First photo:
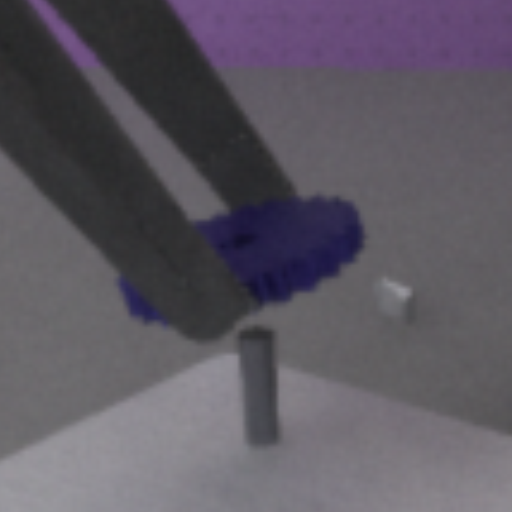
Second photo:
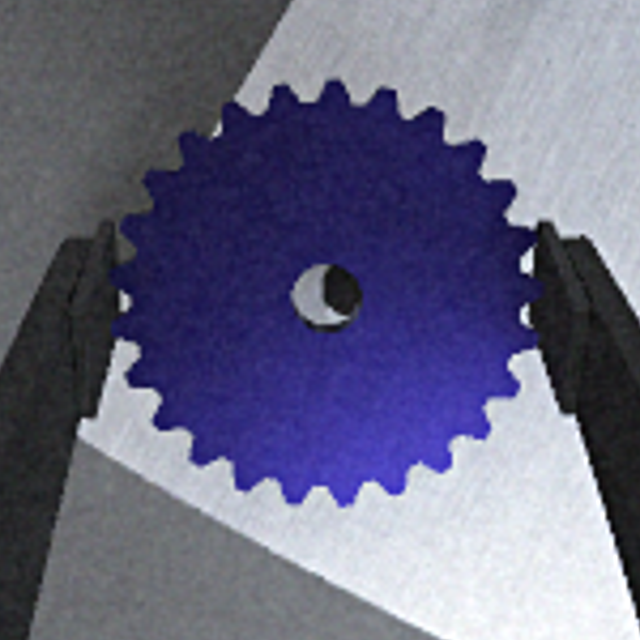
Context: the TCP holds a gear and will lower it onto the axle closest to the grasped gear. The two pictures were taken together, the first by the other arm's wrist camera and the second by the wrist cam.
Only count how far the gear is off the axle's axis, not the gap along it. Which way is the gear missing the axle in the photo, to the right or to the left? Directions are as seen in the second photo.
It's missing it to the left.
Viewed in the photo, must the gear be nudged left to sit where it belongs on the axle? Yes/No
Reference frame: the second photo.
No
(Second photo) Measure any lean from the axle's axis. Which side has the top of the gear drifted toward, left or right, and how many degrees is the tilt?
Right, 2.6°
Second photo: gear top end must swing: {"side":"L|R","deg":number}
{"side":"L","deg":2.6}
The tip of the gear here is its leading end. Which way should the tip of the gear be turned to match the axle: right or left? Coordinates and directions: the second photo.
Right
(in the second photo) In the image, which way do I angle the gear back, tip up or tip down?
Tip down
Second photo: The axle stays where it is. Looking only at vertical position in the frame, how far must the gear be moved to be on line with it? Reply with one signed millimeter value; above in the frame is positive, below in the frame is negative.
+2 mm
